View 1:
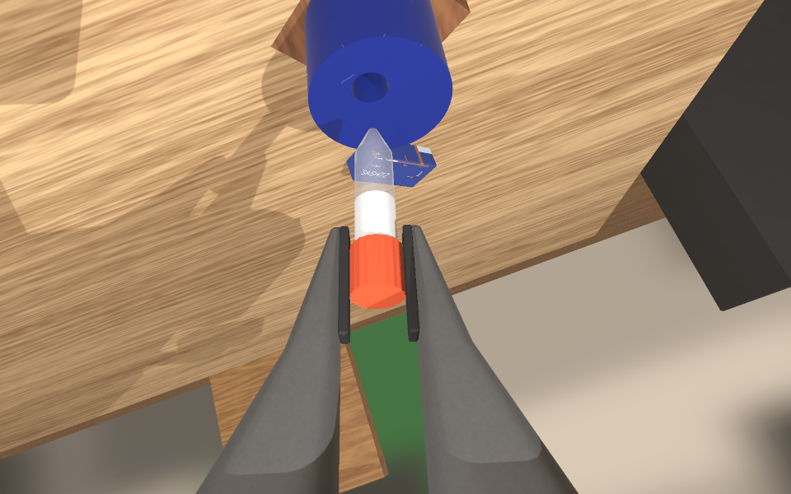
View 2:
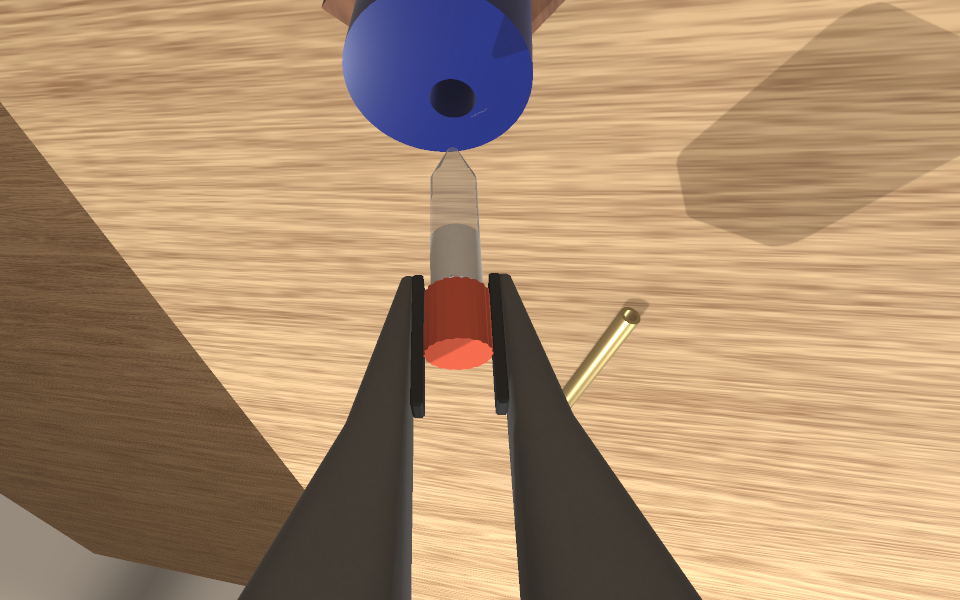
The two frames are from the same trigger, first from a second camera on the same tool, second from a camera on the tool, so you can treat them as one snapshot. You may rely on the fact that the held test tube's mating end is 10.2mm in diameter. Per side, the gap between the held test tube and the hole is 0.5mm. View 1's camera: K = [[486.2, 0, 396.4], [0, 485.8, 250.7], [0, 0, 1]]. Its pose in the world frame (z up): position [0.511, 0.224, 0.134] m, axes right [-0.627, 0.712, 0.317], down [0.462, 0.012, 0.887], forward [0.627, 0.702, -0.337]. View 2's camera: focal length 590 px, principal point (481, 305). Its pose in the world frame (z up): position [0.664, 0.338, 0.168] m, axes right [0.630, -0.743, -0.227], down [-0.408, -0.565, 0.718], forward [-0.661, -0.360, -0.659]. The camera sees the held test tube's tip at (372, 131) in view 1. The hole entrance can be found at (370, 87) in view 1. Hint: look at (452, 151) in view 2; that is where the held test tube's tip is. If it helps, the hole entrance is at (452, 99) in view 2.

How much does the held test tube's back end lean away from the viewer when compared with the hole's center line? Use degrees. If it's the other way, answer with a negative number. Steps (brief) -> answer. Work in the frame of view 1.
Tip at (372, 131)
50 mm back along its center line: (377, 289)
If it were straight, that would be at (394, 290)
The difference has a component of 2.6 px toward the viewer
At about 1.93 px/mm, that's 2.6 / 1.93 = 1.3 mm
Its back end leans asin(1.3 / 50) = 1° that way, so its tip points away from the viewer
So: -1
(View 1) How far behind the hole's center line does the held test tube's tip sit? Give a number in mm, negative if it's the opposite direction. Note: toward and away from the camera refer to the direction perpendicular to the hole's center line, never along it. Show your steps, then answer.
View 1: tip at (372, 131), hole at (370, 87)
View 2: tip at (452, 151), hole at (452, 99)
Let g be the gap along the axis, d the offset away from view 1's camera, and s the offset to the right in view 1
s ≈ -1.0 mm
In view 1 it looks 11.5 mm out along the axis: 0.65 g + 0.76 d = 11.5
In view 2 it looks 11.2 mm out along the axis: 0.61 g - 0.78 d + 0.14 s = 11.2
Solving: g = 18.1 mm, d = -0.4 mm
So: -0.4
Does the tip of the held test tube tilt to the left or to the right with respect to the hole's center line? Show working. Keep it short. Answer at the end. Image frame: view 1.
Tip at (372, 131)
50 mm back along its center line: (377, 289)
If it were straight, that would be at (394, 290)
The difference has a component of 16.8 px to the left
At about 4.4 px/mm, that's 16.8 / 4.4 = 3.8 mm
Its back end leans asin(3.8 / 50) = 4° that way, so its tip points to the right
So: Right
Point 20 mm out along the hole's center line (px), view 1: (377, 136)
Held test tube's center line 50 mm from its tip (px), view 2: (458, 345)
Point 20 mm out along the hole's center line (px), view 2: (447, 156)
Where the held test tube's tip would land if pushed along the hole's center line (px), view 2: (456, 100)
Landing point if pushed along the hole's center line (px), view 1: (366, 87)
